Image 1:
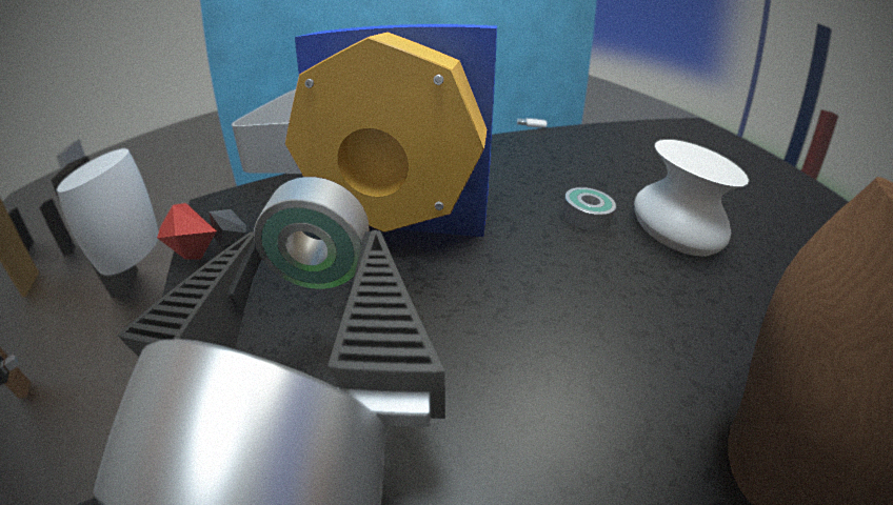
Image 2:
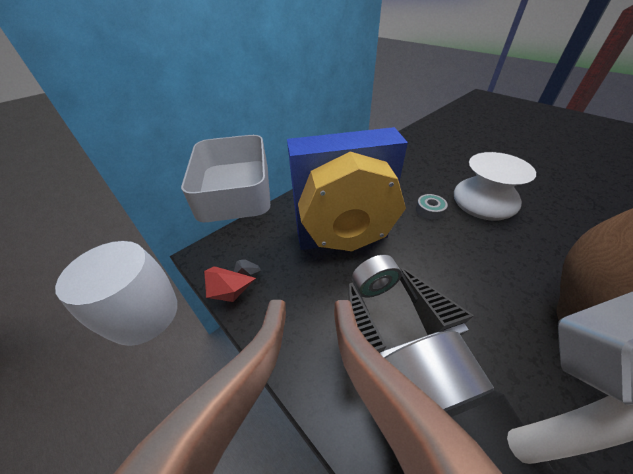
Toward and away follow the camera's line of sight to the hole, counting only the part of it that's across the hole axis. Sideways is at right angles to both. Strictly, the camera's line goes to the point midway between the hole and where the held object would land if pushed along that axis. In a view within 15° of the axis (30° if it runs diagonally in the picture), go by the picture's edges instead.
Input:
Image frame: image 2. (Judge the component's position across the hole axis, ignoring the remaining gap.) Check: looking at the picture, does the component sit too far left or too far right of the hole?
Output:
Too far right
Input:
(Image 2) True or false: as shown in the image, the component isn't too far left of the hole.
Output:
True
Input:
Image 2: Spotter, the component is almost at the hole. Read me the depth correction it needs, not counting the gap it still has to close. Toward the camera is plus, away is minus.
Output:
-5.4 mm
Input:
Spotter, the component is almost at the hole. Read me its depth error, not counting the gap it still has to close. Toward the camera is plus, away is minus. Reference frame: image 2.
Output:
+5.4 mm
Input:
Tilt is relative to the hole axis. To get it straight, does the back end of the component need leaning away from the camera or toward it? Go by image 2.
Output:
Toward the camera
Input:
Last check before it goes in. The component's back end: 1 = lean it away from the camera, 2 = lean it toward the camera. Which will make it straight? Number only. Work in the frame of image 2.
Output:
2
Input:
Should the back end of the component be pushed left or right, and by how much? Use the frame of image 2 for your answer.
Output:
Left, 8°
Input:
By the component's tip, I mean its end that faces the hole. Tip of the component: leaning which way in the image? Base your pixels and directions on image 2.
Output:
Left
